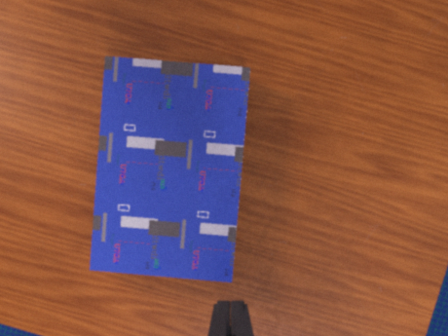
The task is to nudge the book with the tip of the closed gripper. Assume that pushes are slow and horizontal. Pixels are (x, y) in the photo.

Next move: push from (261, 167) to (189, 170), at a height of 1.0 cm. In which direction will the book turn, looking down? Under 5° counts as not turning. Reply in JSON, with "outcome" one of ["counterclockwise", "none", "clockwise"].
{"outcome": "none"}
